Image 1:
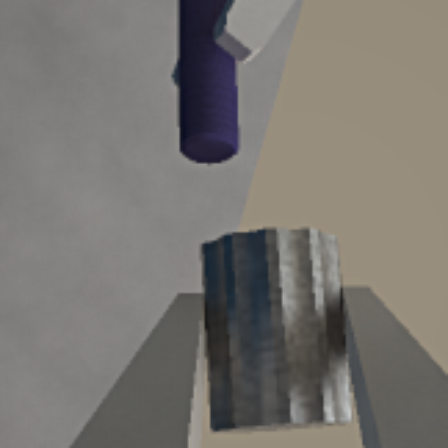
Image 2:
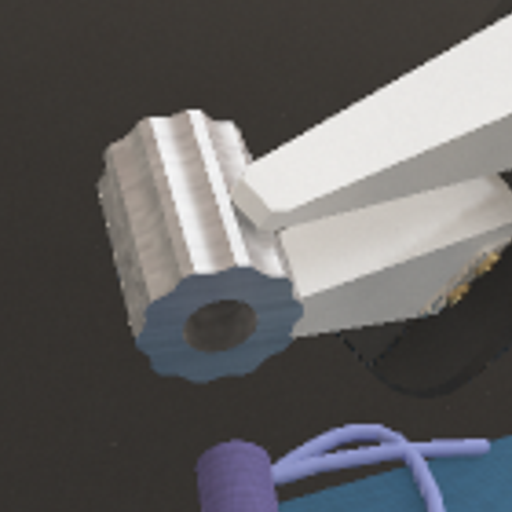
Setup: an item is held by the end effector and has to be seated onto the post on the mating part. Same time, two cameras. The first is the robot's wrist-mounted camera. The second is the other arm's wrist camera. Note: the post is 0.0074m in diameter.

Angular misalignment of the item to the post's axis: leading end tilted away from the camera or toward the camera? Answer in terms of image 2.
Away
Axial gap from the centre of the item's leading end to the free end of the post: 10.9 mm
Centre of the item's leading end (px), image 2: [220, 326]
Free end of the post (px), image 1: [209, 151]
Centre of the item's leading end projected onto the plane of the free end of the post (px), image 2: [232, 404]
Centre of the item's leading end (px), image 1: [268, 245]
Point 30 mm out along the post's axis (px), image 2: [203, 269]
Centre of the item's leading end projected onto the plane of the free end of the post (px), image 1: [265, 167]
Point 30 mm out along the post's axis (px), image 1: [214, 387]
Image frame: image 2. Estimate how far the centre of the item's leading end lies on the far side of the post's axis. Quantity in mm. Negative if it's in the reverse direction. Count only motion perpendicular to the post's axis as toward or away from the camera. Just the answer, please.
-8.3
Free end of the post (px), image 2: [232, 462]
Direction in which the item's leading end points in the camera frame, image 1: [-0.07, -0.98, 0.20]
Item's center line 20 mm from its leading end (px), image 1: [280, 406]
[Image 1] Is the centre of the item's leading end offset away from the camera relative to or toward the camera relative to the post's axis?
Away
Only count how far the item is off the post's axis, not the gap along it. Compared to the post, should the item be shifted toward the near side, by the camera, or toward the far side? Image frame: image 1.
Toward the near side, 4.5 mm.
